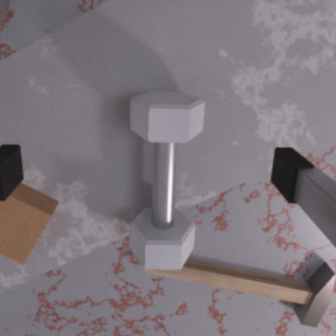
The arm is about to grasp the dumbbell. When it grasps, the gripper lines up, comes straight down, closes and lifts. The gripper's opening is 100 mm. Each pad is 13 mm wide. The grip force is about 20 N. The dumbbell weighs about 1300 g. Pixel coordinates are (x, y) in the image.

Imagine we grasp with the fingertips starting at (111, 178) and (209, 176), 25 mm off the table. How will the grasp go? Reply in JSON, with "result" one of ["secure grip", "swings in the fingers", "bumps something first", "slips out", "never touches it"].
{"result": "secure grip"}
